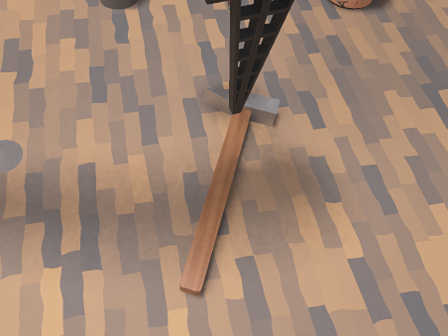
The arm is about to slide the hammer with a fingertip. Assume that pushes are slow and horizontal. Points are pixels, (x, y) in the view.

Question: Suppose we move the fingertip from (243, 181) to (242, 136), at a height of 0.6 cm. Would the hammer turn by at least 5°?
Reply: Yes
